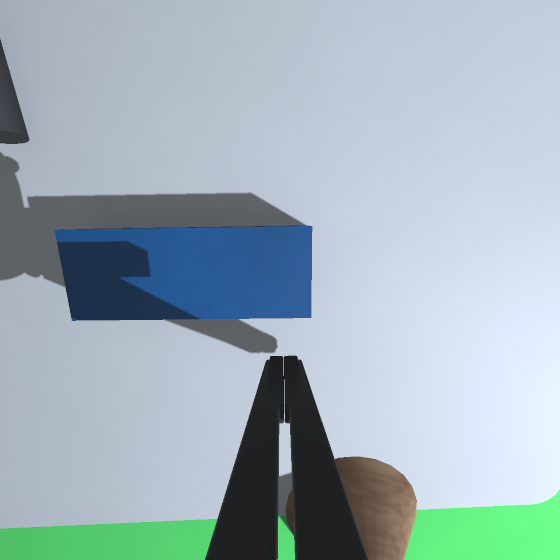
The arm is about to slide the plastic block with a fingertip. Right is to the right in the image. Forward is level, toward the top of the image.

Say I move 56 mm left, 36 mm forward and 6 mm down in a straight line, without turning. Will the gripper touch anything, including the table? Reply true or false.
true
